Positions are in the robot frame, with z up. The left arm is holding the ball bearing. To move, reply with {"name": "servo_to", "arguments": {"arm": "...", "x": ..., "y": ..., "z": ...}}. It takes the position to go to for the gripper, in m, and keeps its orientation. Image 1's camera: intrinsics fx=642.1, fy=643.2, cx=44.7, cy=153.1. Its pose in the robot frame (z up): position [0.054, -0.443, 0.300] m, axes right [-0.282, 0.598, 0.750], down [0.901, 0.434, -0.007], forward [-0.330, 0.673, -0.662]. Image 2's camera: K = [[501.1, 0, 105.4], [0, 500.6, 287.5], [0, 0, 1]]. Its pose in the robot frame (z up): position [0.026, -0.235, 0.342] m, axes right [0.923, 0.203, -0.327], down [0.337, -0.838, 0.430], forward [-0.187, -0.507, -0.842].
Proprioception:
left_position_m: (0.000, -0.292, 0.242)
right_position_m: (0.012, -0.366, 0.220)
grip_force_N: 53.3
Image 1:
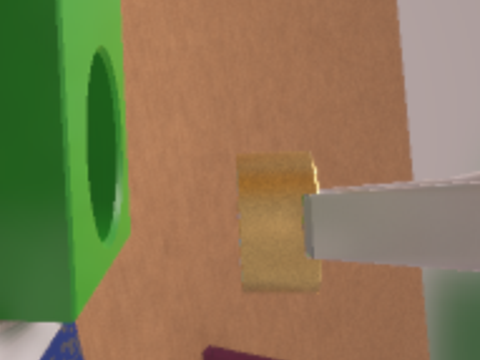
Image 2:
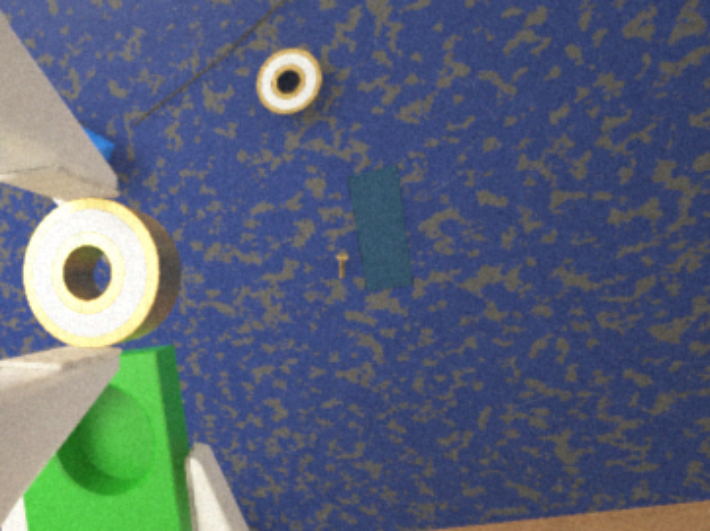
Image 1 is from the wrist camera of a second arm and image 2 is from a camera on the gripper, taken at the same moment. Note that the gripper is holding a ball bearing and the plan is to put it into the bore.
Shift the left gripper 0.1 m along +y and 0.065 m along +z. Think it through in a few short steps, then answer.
Now at (0.000, -0.292, 0.242)
Move by (0.000, 0.100, 0.065)
x: 0.000 + 0.000 = 0.000
y: -0.292 + 0.100 = -0.192
z: 0.242 + 0.065 = 0.307
Answer: {"name": "servo_to", "arguments": {"arm": "left", "x": 0.000, "y": -0.192, "z": 0.307}}
